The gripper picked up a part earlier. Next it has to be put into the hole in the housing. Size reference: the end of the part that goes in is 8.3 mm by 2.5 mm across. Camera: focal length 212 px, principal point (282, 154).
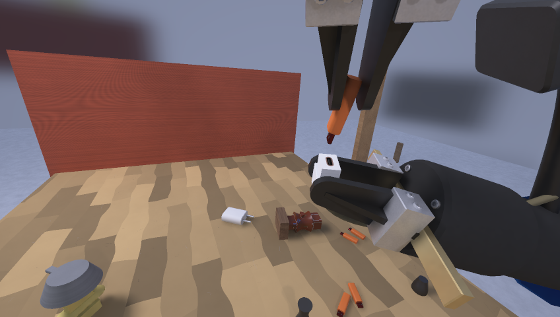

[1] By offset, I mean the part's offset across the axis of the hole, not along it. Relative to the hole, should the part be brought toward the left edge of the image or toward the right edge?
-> It should be brought toward the right edge.
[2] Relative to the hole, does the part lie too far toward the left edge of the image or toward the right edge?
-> It lies too far toward the left edge.
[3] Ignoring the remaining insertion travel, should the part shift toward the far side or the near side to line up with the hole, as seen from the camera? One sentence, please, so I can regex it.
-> It should shift toward the near side.
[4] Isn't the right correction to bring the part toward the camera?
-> Yes
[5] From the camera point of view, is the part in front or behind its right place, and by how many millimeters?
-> Behind, 4 mm
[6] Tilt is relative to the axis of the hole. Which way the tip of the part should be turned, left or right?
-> It should be turned to the right.
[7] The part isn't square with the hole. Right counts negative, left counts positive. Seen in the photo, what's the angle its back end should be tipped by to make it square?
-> 10°
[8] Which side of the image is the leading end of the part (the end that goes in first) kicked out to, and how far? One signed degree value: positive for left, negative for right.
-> 10°
